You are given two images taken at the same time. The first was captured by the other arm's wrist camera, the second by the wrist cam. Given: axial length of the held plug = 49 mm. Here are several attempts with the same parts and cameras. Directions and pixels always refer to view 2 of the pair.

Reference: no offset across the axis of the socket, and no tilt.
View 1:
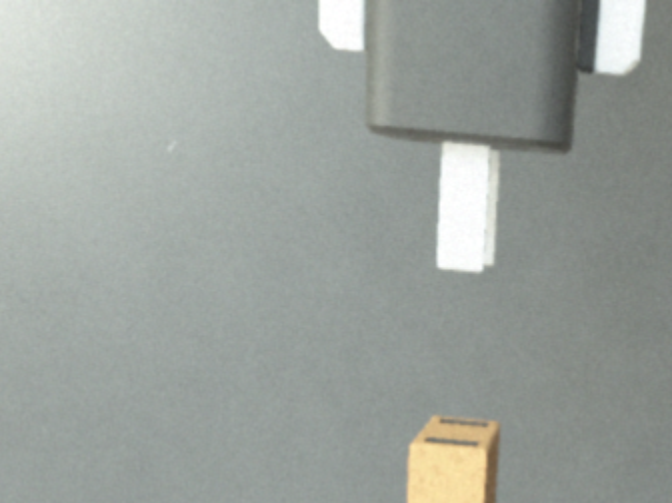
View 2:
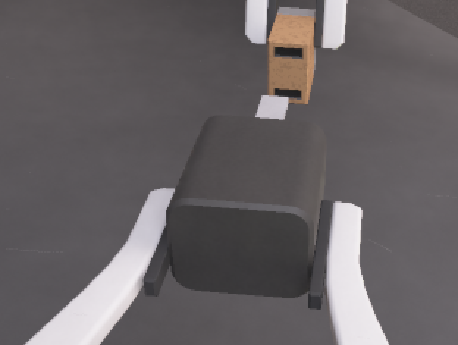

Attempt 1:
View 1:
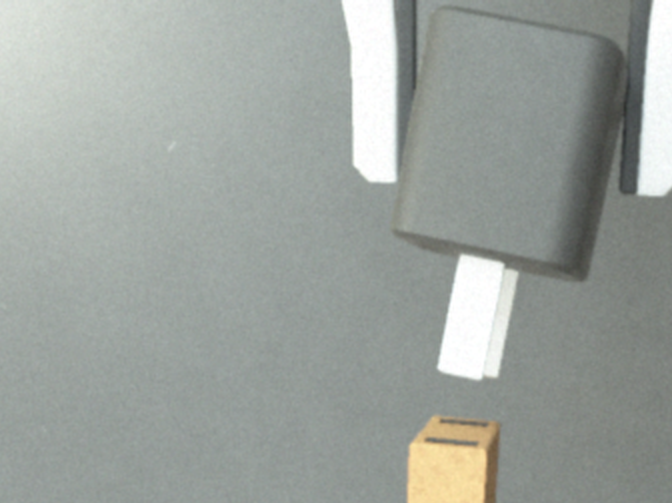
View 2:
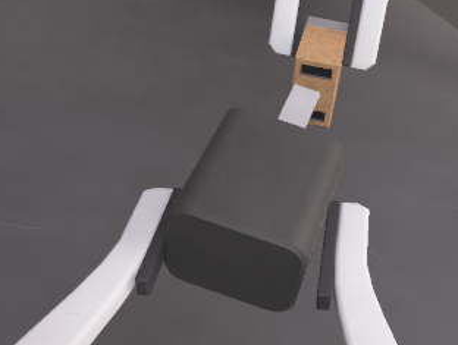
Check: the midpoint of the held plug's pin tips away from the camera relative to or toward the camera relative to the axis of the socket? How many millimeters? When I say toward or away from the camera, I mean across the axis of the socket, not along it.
toward, 0.7 mm
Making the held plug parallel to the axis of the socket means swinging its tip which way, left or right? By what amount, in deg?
left, 6°
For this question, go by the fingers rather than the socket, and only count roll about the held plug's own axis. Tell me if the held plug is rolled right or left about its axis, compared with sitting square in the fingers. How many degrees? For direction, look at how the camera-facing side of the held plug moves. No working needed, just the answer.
right, 10°
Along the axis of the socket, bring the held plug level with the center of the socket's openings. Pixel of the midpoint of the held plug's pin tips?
(307, 90)
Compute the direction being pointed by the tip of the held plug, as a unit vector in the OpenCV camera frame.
[0.24, -0.65, 0.72]

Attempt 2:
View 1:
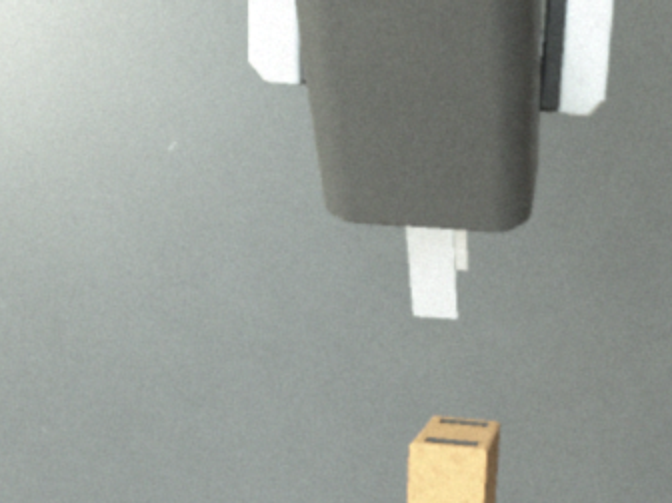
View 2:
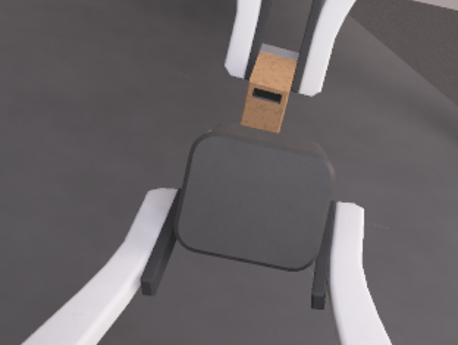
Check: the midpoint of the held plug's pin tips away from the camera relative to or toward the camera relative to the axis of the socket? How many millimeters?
away, 2.9 mm
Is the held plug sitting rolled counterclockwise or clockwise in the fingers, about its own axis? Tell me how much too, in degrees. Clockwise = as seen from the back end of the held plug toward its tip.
clockwise, 9°
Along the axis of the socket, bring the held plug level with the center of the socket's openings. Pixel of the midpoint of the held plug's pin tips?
(274, 127)
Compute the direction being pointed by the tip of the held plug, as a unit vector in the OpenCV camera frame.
[-0.09, -0.09, 0.99]
